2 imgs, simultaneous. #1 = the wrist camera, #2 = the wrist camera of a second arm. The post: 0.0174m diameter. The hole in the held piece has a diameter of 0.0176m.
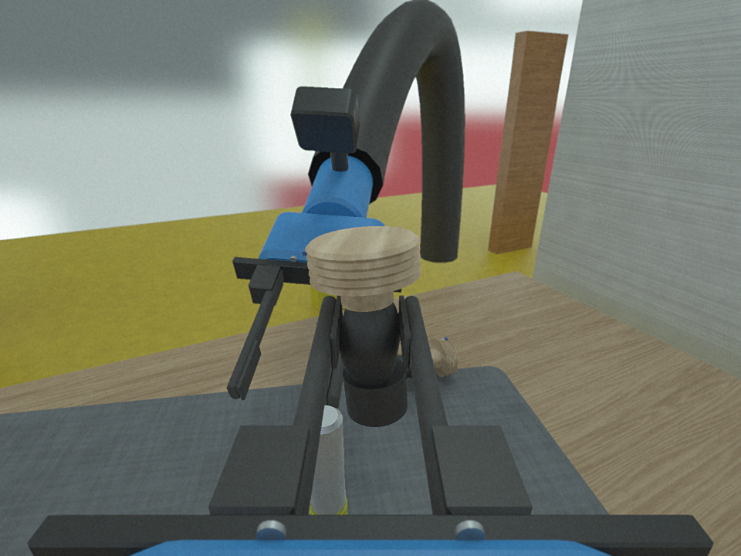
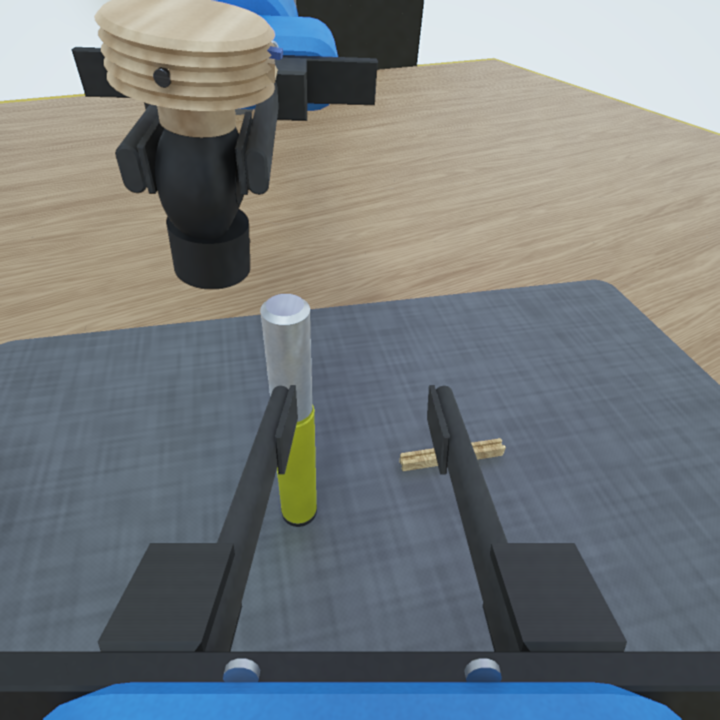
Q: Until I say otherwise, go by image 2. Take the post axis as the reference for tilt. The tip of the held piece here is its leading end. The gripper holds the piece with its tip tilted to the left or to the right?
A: The tip is tilted to the left.
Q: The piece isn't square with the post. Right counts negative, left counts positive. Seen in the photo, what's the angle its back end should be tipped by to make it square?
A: 4°
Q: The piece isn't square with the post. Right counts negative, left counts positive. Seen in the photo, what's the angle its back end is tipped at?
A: -4°
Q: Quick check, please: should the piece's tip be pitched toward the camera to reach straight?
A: Yes
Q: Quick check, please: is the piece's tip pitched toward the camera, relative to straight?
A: No
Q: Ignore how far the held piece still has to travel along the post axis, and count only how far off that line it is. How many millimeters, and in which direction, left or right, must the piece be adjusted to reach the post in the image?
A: 23 mm, right
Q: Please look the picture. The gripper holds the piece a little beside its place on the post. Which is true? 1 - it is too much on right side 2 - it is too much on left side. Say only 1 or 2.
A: 2
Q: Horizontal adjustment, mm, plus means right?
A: 23 mm
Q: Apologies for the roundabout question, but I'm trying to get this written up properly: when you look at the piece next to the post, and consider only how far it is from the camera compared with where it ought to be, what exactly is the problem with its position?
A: It's too far from the camera
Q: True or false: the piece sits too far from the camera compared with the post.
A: True
